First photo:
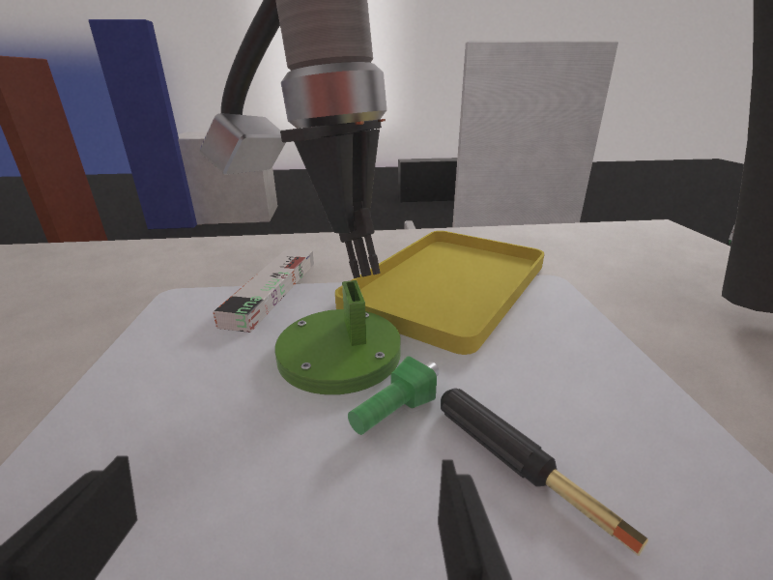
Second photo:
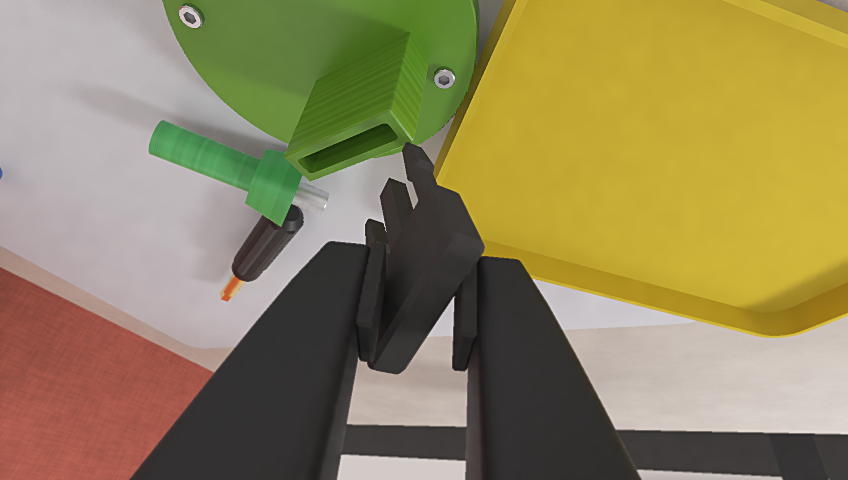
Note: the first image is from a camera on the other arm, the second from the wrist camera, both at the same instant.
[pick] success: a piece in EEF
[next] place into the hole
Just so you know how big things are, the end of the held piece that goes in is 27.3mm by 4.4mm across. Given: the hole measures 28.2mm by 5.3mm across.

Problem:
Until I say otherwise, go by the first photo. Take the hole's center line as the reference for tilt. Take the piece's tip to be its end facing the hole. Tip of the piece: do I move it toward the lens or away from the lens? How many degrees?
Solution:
Away from the lens, 23°

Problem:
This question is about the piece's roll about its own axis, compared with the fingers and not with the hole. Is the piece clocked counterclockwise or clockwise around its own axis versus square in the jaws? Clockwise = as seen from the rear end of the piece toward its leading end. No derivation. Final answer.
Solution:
clockwise

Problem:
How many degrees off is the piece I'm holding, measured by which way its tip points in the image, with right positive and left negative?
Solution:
11°

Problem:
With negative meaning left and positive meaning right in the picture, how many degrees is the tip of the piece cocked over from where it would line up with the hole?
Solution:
11°

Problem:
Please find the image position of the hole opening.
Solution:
x=353, y=291

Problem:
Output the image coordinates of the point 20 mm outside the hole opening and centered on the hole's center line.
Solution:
x=351, y=263

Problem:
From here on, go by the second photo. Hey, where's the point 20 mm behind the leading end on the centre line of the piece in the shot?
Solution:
x=403, y=235

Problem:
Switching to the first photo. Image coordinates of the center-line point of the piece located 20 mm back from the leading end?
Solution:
x=359, y=247

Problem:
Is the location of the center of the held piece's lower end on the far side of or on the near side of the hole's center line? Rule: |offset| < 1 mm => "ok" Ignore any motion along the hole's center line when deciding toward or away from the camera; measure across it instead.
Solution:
far side

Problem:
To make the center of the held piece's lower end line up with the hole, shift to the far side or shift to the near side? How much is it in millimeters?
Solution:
9.3 mm to the near side

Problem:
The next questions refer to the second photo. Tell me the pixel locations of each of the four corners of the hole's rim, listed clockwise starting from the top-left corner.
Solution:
x=296, y=160, x=386, y=121, x=399, y=138, x=310, y=174

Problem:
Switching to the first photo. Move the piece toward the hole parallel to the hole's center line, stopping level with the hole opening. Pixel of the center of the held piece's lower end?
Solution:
x=366, y=284

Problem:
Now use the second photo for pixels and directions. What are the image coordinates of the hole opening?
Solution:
x=345, y=150

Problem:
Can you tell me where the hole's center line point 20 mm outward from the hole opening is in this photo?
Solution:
x=325, y=214

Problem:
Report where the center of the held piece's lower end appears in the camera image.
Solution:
x=392, y=189

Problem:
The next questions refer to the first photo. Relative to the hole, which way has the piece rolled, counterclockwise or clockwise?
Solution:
counterclockwise

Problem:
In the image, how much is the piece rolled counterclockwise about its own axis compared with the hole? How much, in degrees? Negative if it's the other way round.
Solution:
31

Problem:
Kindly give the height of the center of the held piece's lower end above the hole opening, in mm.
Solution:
6.4

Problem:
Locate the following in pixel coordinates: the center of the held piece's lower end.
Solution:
x=366, y=276

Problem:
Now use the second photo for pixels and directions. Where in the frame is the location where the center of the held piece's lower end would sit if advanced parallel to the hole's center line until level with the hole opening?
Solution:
x=396, y=170

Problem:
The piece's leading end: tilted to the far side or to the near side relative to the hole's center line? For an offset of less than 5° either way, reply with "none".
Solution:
far side

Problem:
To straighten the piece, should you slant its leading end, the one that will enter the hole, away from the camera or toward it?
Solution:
toward
